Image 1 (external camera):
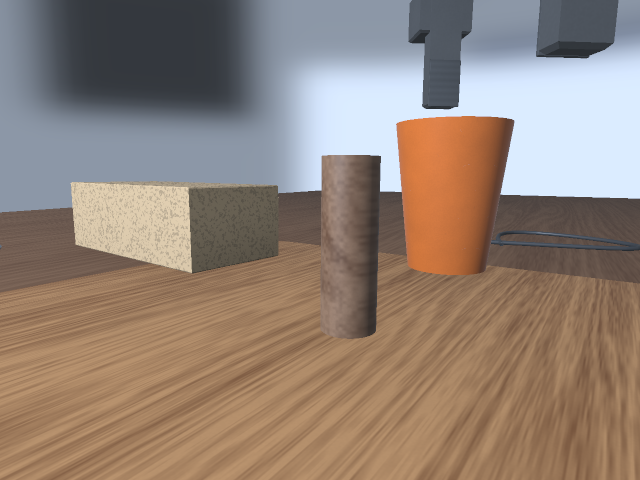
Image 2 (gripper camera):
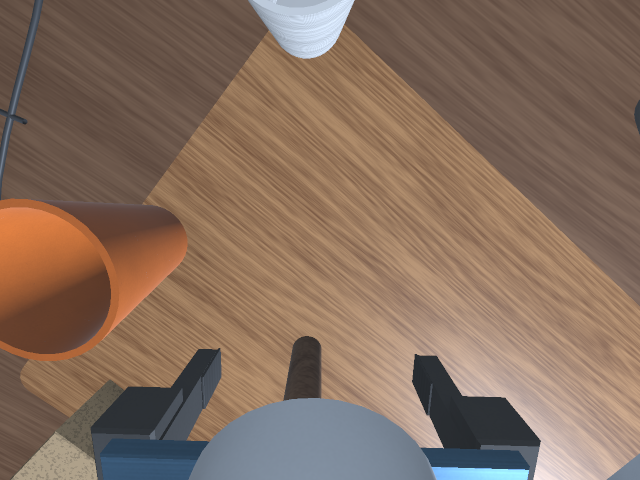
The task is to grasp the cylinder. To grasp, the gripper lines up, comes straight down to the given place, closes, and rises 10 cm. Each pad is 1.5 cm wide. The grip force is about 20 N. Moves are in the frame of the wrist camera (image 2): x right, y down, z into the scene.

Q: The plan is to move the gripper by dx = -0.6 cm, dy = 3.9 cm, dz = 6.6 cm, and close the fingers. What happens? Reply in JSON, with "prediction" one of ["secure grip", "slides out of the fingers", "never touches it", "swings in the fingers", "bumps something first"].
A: {"prediction": "secure grip"}
